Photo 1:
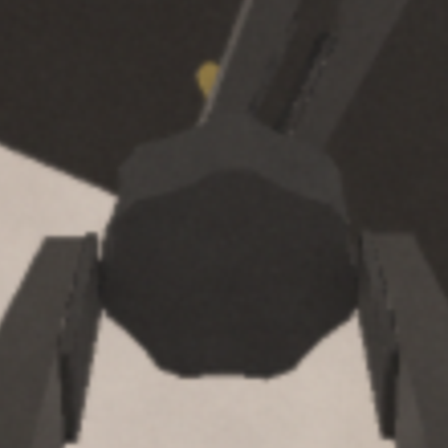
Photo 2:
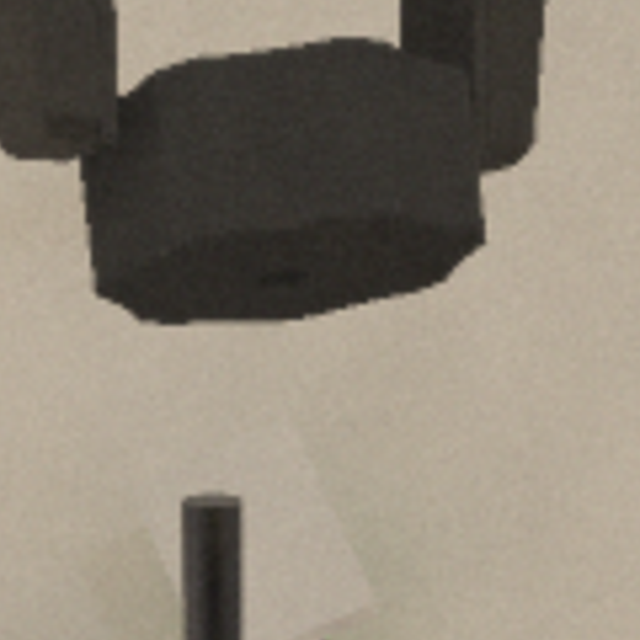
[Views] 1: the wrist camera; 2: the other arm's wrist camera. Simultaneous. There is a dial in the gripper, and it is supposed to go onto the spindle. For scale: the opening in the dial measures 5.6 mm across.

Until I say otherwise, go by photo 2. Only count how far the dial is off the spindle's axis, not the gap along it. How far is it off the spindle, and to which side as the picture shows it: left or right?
6 mm to the right
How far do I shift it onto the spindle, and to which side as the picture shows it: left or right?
6 mm to the left
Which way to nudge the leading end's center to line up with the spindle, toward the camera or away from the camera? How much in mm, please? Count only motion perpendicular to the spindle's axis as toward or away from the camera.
Toward, 3 mm
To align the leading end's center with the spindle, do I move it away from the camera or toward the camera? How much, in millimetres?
Toward, 3 mm
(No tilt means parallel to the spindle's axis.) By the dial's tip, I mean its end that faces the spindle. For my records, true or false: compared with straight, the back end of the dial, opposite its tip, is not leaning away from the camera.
False
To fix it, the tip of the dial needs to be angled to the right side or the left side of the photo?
It needs to be angled to the left side.
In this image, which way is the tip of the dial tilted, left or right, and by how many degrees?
Right, 7 degrees
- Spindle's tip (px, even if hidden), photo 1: (270, 193)
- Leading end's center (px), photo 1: (228, 222)
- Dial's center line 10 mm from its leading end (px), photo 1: (229, 265)
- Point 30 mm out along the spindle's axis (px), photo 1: (293, 239)
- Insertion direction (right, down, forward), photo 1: [-0.11, -0.20, 0.97]
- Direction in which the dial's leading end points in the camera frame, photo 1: [-0.06, -0.54, 0.84]
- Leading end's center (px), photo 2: (290, 277)
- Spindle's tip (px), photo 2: (212, 500)
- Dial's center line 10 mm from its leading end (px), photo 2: (276, 158)
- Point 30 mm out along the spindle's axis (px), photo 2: (212, 131)
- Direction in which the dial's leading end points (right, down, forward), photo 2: [0.12, 0.99, 0.00]
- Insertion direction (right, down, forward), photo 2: [0.00, 0.94, 0.35]
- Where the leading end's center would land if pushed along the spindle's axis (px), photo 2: (287, 492)
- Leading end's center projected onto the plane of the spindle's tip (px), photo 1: (219, 195)
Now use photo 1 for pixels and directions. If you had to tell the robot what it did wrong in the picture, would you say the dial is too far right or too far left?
I'd say it's too far left.
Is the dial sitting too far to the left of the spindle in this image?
Yes
